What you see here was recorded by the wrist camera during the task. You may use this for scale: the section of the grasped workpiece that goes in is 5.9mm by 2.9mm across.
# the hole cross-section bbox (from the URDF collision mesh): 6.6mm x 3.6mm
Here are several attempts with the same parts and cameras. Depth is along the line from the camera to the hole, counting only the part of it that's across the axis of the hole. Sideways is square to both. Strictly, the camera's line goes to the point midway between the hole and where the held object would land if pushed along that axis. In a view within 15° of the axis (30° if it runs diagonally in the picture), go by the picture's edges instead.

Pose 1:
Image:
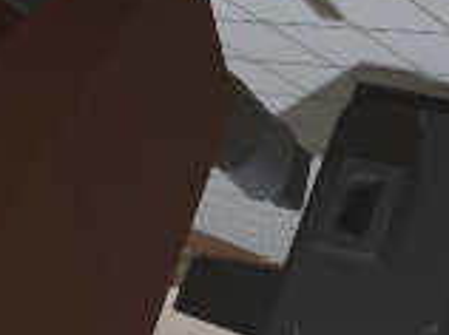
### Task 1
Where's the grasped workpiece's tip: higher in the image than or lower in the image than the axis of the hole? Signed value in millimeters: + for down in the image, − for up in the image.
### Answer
3
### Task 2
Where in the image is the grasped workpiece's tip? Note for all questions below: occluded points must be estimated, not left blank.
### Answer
(294, 183)
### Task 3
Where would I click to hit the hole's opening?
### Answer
(358, 204)

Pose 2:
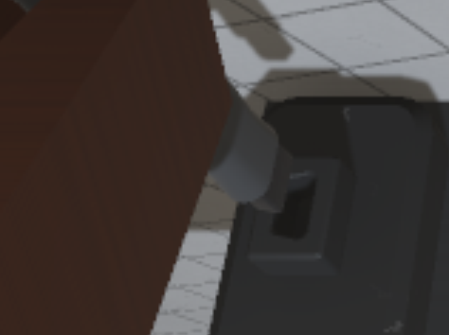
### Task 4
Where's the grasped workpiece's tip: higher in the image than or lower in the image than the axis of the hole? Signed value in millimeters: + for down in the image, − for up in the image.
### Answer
0
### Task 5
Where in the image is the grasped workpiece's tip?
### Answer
(274, 185)
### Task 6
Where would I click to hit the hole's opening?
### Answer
(292, 205)

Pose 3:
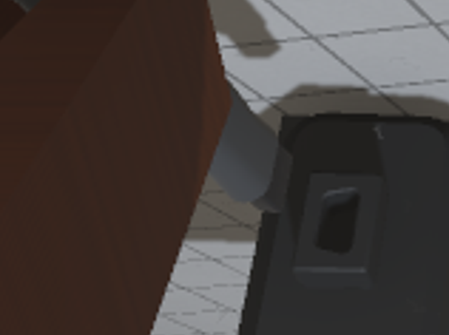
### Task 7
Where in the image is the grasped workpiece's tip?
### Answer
(274, 185)
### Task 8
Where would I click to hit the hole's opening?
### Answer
(336, 219)
